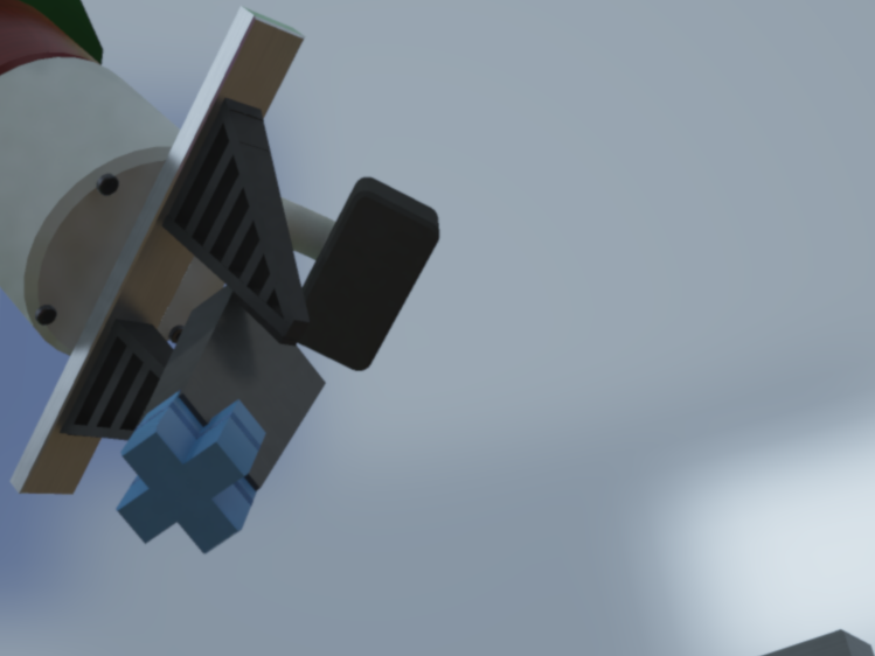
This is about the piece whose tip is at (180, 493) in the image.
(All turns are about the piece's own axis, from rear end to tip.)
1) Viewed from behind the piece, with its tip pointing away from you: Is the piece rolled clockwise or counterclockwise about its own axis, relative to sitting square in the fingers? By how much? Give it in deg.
25 deg counterclockwise
